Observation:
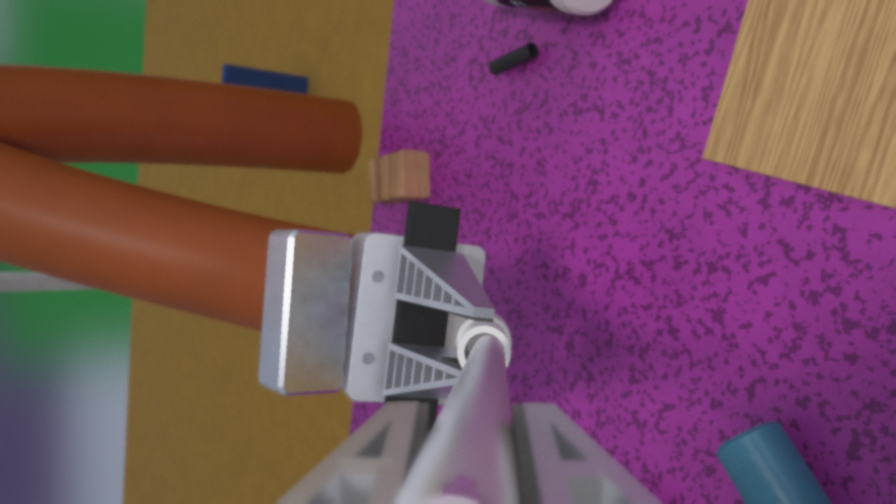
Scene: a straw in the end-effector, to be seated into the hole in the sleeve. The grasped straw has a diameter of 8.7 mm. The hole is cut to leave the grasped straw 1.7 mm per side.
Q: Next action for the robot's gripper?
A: Tilt the straw's tail end 2° down in the image, pivoting on its tip. Shift the straw 1.2 mm left and 2.6 mm down in the image. Then push it straight in.
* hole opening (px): (484, 352)
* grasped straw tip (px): (488, 351)
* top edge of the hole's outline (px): (484, 332)
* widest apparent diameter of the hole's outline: 40 px
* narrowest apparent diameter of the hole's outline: 40 px
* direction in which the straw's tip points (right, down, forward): [0.07, 0.06, 1.00]
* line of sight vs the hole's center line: 7°
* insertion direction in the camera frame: [0.05, 0.03, 1.00]
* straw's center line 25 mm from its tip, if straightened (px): (489, 363)
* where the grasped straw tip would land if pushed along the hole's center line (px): (488, 343)
